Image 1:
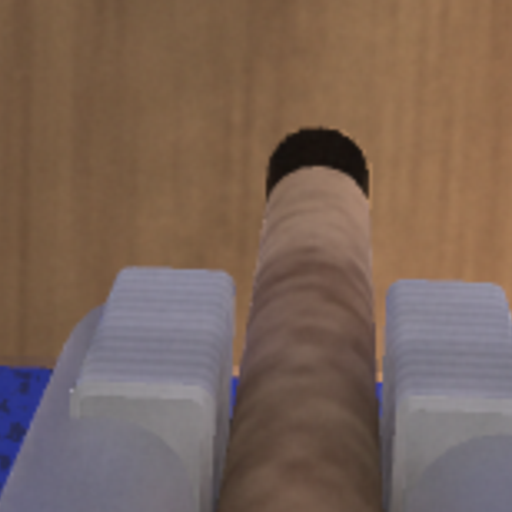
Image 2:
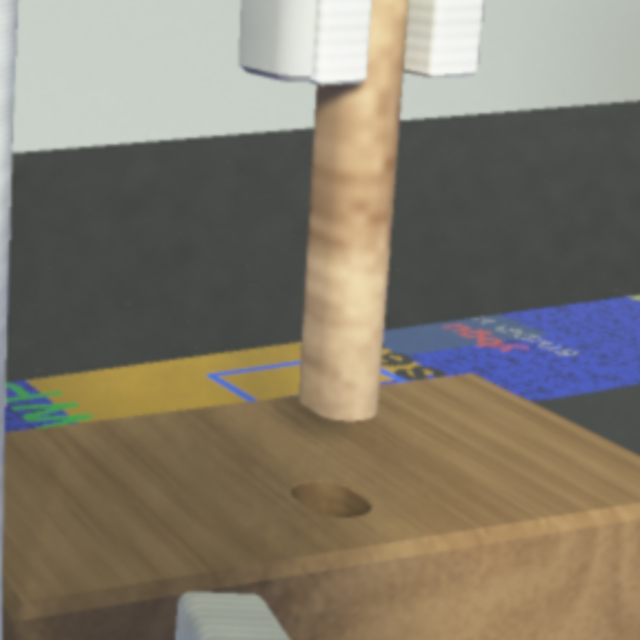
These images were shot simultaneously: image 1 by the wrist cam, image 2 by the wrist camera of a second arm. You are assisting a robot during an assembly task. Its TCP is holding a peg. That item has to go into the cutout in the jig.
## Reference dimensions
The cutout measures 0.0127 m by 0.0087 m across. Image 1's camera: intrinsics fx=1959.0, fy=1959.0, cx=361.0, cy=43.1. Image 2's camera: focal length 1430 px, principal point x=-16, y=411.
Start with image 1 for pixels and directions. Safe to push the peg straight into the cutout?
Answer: Yes. It's lined up and straight, so push it straight in.
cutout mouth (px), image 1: x=316, y=200
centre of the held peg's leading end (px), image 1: x=316, y=242
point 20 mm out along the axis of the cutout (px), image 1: x=313, y=266
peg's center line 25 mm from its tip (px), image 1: x=310, y=346
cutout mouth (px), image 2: x=330, y=498
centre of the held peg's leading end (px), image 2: x=337, y=405
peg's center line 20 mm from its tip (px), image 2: x=347, y=260
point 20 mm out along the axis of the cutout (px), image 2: x=340, y=360
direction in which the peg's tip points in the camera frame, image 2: [0.02, 0.94, 0.34]
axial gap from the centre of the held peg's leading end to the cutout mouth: 13.6 mm
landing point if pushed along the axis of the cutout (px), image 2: x=330, y=498
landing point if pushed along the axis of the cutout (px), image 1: x=317, y=199
